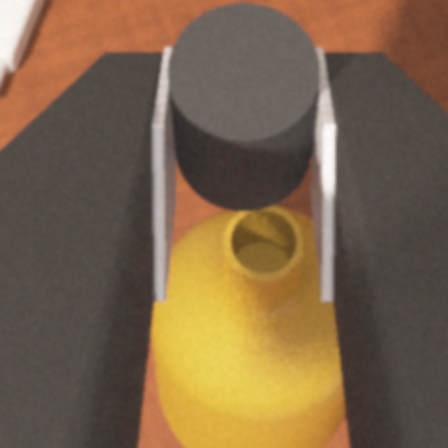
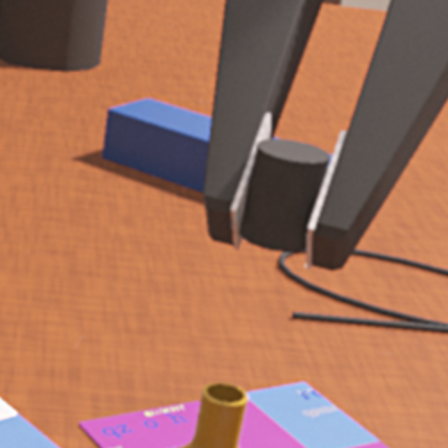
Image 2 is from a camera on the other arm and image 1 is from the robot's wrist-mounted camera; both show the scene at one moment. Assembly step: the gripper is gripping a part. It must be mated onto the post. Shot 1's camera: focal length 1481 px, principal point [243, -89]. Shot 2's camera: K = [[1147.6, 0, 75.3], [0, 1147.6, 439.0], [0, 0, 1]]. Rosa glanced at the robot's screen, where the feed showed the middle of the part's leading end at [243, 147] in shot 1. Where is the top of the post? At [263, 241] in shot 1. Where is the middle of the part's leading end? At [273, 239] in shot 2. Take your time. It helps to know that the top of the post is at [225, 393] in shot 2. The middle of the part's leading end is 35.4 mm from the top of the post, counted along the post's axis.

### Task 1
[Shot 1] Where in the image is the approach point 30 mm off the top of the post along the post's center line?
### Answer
[270, 142]

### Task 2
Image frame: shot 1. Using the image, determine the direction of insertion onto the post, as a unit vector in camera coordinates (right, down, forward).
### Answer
[-0.01, 0.55, 0.84]

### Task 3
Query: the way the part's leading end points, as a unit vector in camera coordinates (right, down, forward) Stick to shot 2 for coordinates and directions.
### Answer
[-0.12, 0.85, 0.51]

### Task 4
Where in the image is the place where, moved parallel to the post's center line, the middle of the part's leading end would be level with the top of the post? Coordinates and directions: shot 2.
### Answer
[242, 390]

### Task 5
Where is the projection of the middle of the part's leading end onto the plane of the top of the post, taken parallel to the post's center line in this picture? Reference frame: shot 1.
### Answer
[239, 264]

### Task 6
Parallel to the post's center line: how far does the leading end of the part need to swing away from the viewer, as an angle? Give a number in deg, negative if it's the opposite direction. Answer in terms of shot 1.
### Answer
-1

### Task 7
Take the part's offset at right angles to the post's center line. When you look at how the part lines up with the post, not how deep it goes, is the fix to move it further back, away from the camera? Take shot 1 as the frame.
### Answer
Yes

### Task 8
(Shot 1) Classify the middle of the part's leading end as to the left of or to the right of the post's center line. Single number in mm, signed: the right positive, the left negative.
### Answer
-2.8

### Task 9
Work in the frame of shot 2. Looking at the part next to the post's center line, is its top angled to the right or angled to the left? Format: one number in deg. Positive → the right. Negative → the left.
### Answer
1
